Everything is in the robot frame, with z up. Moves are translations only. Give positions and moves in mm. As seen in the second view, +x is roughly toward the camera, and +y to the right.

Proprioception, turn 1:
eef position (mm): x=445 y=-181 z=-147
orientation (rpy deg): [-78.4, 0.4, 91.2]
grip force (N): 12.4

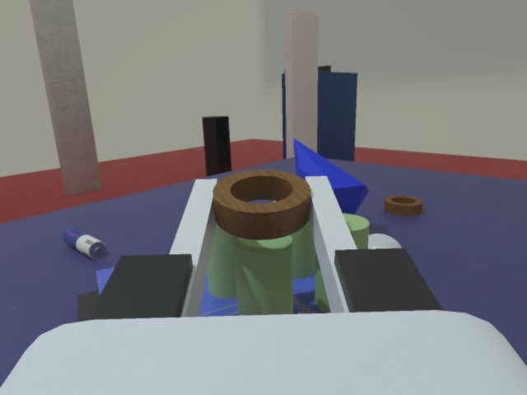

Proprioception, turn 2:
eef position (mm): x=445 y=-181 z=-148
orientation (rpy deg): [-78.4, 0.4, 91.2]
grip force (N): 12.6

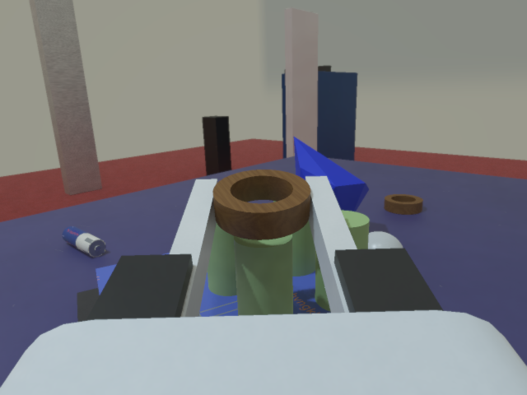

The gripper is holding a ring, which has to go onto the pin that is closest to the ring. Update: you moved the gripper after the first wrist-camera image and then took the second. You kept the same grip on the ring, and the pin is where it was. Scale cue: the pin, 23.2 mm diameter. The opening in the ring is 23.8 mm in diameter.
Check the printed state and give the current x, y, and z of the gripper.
x=445 y=-181 z=-148
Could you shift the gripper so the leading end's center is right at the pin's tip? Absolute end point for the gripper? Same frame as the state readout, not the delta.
x=446 y=-181 z=-157
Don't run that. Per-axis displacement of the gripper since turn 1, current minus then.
x=0 y=0 z=-1
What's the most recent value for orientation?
[-78.4, 0.4, 91.2]
